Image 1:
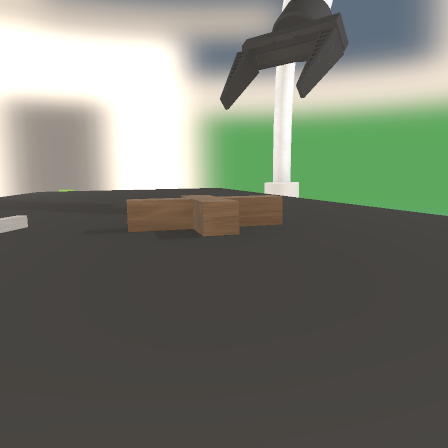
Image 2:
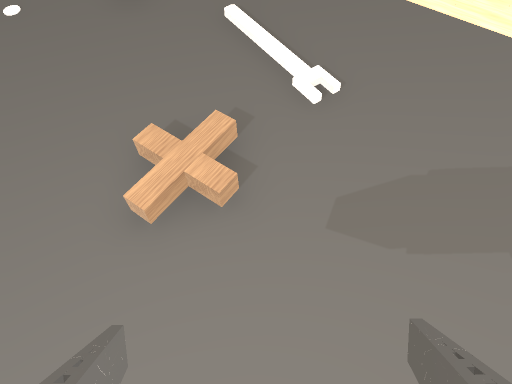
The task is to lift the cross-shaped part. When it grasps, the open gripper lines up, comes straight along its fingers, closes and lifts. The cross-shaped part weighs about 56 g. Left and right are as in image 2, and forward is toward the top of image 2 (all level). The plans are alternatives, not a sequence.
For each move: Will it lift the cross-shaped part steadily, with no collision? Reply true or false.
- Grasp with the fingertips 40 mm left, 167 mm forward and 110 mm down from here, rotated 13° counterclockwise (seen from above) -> false
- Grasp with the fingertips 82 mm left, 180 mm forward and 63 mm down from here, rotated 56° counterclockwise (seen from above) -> false
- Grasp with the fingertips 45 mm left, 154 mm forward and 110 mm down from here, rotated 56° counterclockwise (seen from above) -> true
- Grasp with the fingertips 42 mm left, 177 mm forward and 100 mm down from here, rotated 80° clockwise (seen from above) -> false
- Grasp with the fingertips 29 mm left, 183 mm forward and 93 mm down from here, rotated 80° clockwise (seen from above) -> false
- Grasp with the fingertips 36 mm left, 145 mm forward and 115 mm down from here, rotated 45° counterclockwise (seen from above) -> true
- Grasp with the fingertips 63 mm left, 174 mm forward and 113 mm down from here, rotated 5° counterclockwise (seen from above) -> false
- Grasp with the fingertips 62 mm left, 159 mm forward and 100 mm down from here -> false
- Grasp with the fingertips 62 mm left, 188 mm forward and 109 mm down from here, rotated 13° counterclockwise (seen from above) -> false
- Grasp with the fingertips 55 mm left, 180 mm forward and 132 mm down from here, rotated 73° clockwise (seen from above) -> false
